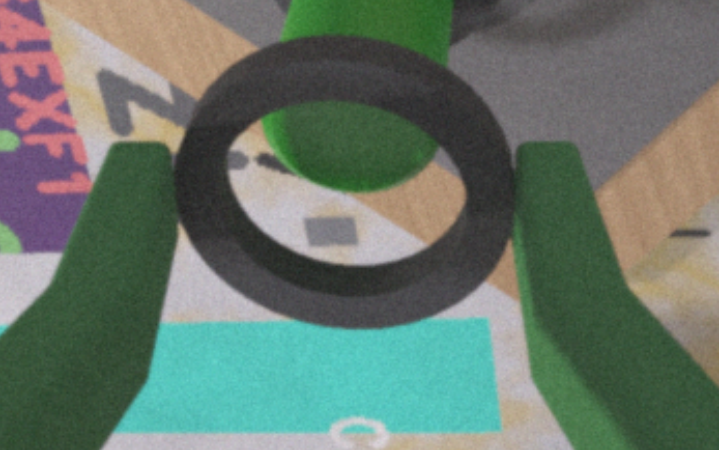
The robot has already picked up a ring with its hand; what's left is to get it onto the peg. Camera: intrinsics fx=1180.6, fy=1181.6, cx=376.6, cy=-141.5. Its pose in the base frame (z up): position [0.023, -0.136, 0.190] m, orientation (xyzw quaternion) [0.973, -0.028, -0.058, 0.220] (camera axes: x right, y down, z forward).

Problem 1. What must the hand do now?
It's lined up and straight, so guide it straight on.
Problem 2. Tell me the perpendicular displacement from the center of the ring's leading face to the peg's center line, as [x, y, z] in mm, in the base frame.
[-0.4, 1.2, 0.0]
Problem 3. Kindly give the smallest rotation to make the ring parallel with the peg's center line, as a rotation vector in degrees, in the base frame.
[0, 0, 0]
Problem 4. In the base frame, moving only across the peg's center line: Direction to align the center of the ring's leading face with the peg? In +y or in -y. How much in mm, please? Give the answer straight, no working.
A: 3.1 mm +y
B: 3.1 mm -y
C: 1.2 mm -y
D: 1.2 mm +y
D
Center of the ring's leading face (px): x=347, y=172
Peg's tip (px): x=349, y=131
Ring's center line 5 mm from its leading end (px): x=342, y=200
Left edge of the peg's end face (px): x=273, y=117
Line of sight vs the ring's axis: 41 degrees
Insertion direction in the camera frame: [0.10, -0.43, 0.90]
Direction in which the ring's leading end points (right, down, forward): [0.10, -0.43, 0.90]
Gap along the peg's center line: 6.6 mm
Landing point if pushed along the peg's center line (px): x=353, y=139
